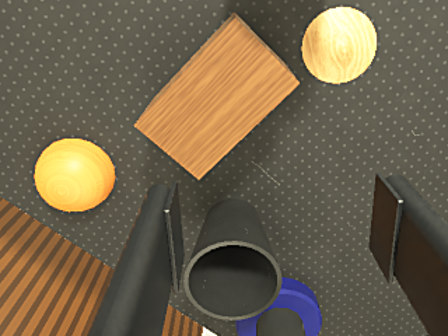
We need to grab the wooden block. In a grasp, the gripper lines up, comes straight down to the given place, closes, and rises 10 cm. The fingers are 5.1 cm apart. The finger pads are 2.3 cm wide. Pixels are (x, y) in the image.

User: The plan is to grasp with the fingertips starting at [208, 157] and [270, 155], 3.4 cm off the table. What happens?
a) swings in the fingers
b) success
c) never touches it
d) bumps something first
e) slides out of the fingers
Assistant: d
